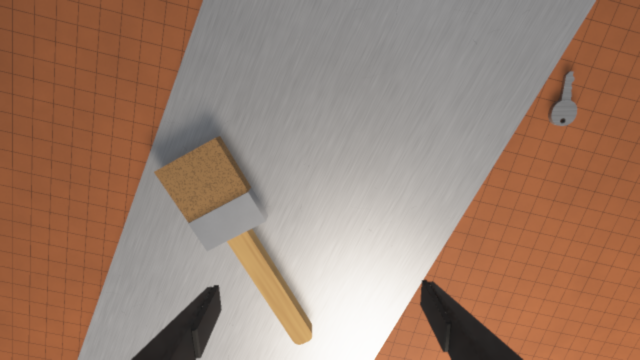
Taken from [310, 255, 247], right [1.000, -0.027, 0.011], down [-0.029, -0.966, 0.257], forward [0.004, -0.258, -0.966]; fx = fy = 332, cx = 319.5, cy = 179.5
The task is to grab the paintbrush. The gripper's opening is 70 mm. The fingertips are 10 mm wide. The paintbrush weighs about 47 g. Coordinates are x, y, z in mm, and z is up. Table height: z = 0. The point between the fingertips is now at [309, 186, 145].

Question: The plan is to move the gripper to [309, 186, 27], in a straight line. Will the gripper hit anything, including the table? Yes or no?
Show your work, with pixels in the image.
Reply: Path of the gripper's tip: [320, 294] to [318, 194]
Height above the table: 145 mm to 27 mm
Nothing is in the way.
Answer: No

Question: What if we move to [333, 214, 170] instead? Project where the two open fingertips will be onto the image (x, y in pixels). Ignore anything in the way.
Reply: [275, 256] and [550, 249]

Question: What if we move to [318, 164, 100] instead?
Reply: [266, 281] and [407, 277]
